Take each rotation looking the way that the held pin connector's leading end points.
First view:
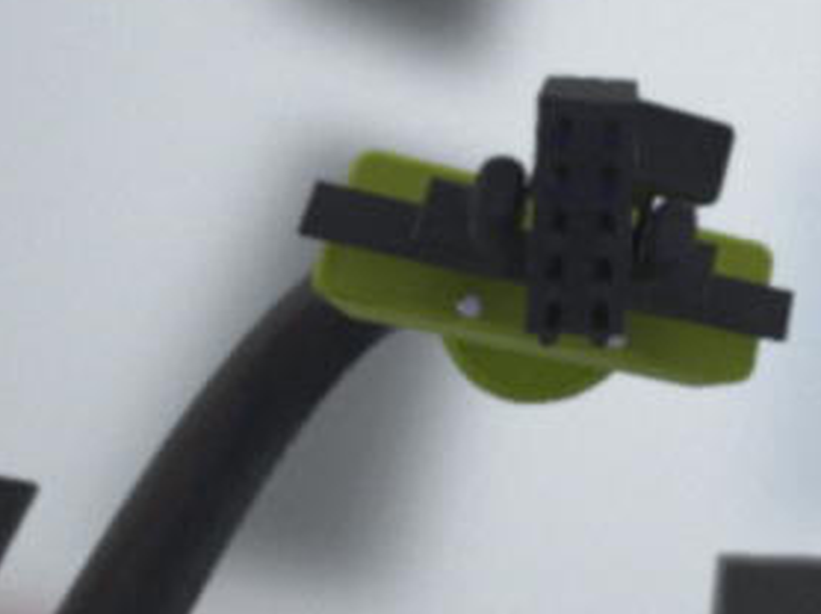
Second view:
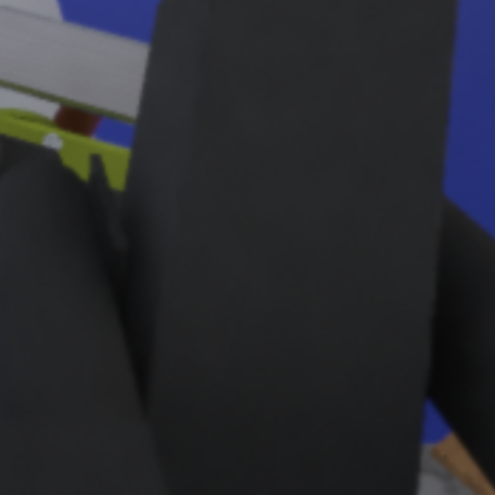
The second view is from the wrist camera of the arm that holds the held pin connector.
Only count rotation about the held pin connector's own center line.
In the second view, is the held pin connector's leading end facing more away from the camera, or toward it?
away
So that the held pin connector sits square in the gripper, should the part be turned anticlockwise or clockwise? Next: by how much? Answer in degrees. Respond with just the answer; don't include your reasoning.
anticlockwise, 12°
